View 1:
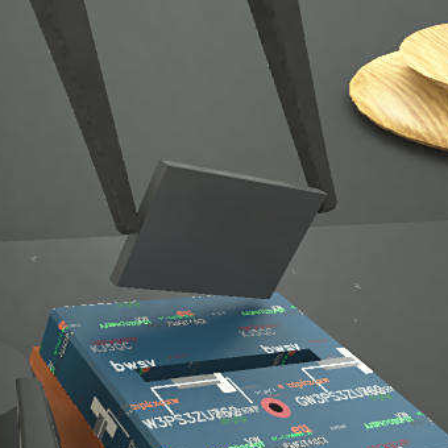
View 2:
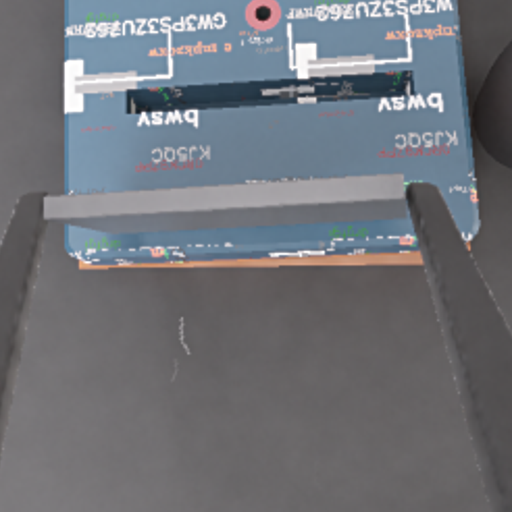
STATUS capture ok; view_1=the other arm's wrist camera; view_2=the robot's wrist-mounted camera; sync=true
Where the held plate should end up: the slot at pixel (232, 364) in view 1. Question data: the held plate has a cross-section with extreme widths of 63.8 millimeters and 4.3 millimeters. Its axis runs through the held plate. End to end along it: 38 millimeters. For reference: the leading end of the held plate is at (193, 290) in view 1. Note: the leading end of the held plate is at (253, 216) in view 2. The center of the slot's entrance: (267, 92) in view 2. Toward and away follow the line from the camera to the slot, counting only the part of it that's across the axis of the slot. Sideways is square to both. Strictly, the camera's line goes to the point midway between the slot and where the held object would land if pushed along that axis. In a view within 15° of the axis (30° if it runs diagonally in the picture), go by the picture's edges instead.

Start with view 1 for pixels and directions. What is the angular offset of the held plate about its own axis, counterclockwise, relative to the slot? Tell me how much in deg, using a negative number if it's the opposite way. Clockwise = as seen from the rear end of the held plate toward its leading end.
-1
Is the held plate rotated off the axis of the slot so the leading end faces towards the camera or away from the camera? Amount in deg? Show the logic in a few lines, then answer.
If it were straight, the held plate would be seen about 64° from end-on
It's seen about 72° from end-on
Its rear end leans 72 - 64 = 8° away from the camera, so its leading end points towards the camera
Answer: 8 degrees towards
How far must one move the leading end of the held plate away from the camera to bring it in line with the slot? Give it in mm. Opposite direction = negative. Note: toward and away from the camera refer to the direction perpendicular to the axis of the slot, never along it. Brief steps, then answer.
View 1: leading end at (193, 290), slot at (232, 364)
View 2: leading end at (253, 216), slot at (267, 92)
Let g be the gap along the axis, d the offset away from view 1's camera, and s the offset to the right in view 1
s ≈ -19.4 mm
In view 1 it looks 16.4 mm out along the axis: 0.86 g + 0.5 d + 0.02 s = 16.4
In view 2 it looks -6.1 mm across the axis (right is positive): -0.79 d - 0.61 s = -6.1
Solving: g = 6.3 mm, d = 22.7 mm
Answer: -22.7
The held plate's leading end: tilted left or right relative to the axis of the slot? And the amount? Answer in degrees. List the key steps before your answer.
Leading end at (193, 290)
30 mm back along its center line: (236, 202)
If it were straight, that would be at (230, 204)
The difference has a component of 4.4 px right
At about 3.5 px/mm, that's 4.4 / 3.5 = 1.3 mm
Its rear end leans asin(1.3 / 30) = 2° that way, so its leading end points left
Answer: 2 degrees left
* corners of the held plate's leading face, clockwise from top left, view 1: (109, 280), (261, 293), (269, 299), (116, 286)
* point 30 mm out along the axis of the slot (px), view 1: (276, 276)
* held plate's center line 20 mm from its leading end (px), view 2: (234, 207)
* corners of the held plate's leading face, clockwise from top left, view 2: (112, 215), (405, 197), (407, 218), (113, 234)
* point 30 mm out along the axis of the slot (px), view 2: (261, 46)
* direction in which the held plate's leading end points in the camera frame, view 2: [0.25, 0.13, 0.96]
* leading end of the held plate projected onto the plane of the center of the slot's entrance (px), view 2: (255, 221)
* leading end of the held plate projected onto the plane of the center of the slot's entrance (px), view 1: (186, 306)
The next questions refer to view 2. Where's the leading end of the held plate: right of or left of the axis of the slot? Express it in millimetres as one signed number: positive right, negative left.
-3.2
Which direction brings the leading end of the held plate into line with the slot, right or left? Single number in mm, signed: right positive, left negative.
3.2
